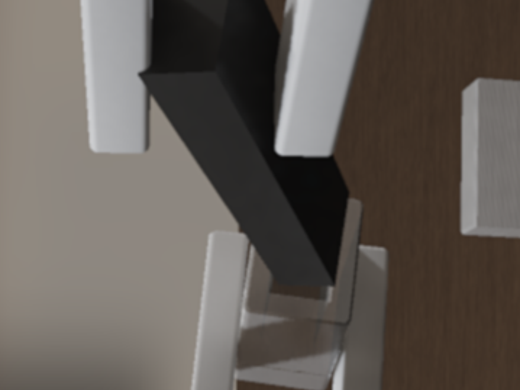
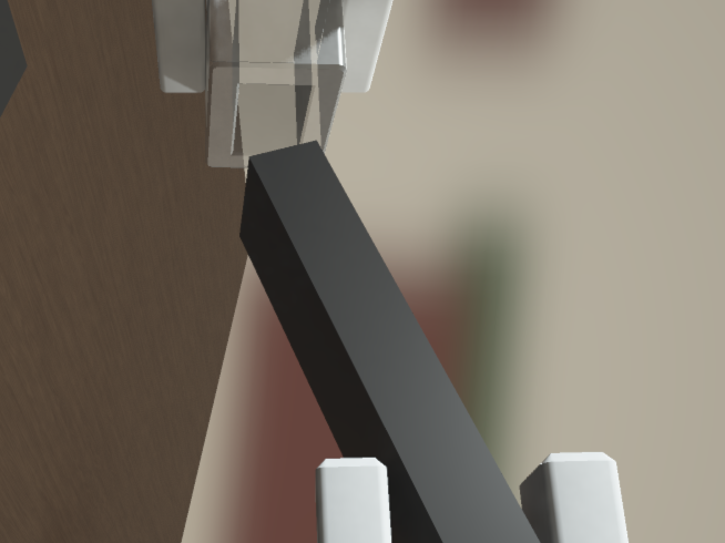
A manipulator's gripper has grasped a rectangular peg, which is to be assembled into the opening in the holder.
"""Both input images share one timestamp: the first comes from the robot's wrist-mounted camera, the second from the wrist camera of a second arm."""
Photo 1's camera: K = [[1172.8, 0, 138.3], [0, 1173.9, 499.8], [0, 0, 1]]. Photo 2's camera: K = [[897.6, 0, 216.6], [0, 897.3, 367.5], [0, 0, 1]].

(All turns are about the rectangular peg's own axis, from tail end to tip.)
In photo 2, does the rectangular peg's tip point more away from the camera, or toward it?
Away
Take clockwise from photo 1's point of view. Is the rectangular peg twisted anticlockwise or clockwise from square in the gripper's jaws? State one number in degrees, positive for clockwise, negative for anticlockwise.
9.5
